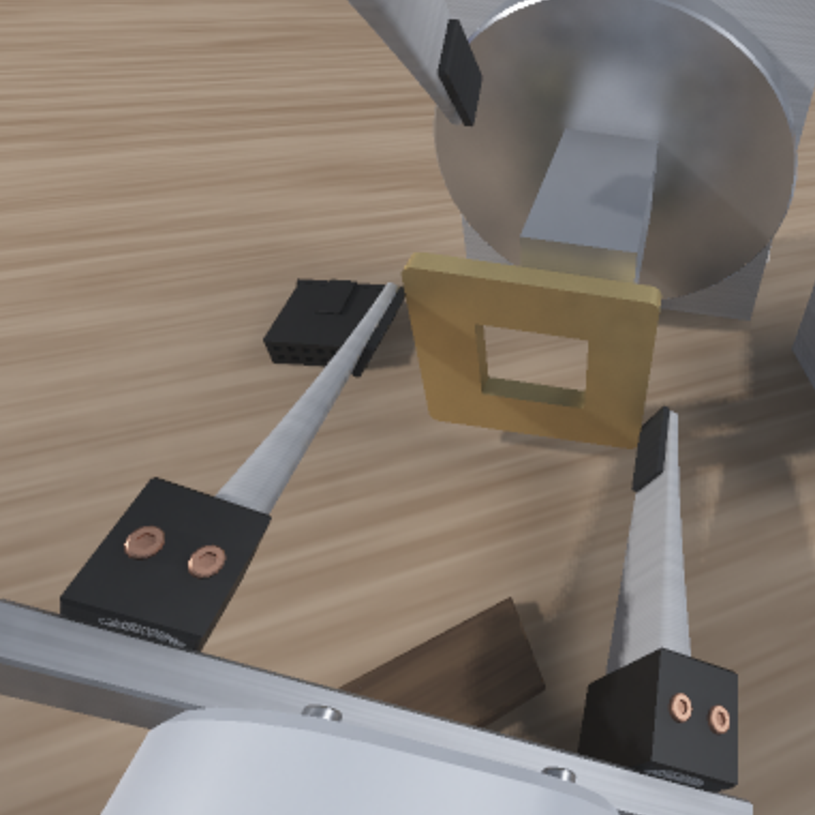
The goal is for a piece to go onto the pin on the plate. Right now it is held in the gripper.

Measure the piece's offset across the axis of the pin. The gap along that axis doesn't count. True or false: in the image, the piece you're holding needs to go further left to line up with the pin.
False
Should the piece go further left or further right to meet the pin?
right
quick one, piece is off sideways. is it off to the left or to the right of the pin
to the left
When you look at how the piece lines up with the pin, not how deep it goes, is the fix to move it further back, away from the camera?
No
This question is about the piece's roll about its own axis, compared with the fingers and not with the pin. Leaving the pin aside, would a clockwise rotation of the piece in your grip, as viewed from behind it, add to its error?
No
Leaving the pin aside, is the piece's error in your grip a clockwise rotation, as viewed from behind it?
No
